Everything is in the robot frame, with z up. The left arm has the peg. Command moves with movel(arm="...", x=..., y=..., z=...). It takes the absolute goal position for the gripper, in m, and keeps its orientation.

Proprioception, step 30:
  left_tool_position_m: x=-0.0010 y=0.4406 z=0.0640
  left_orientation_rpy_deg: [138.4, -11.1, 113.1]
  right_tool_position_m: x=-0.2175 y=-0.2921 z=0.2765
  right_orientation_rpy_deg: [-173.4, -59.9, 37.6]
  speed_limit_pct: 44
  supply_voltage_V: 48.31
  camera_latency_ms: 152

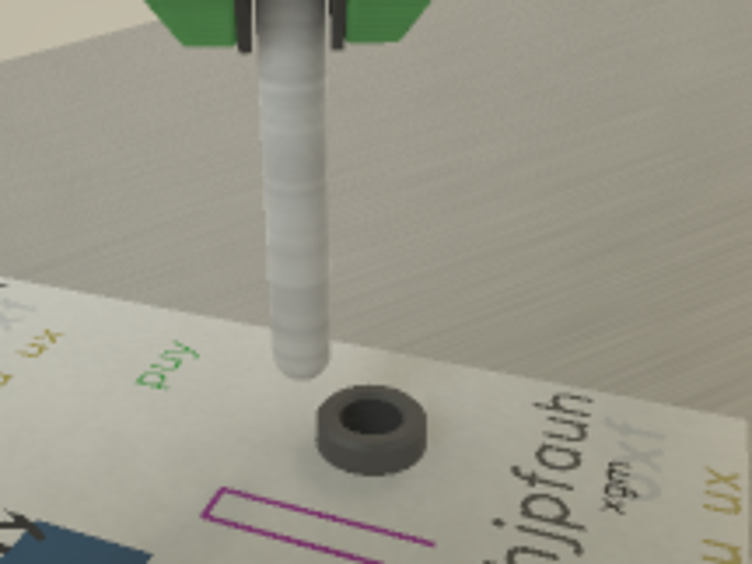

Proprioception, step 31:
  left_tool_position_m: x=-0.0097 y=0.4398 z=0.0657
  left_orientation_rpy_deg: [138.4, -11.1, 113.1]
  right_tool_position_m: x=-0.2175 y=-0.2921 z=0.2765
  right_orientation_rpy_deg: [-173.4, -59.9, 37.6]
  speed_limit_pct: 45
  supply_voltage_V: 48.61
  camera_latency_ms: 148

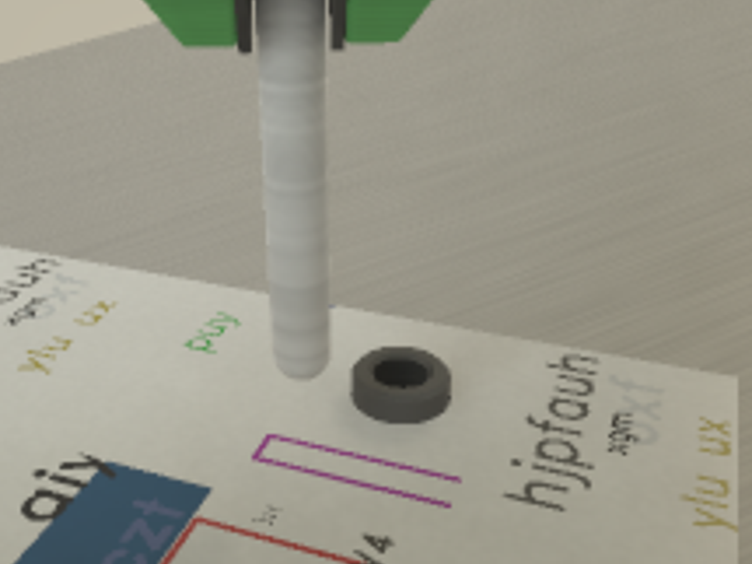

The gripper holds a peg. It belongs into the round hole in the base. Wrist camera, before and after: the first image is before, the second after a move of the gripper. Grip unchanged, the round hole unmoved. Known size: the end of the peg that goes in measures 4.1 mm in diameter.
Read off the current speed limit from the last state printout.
45%
